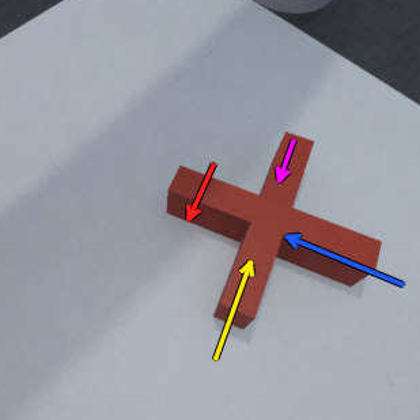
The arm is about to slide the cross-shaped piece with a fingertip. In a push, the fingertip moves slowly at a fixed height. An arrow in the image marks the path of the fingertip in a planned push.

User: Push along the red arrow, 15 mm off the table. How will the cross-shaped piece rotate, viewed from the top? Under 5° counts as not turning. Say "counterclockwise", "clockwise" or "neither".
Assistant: counterclockwise
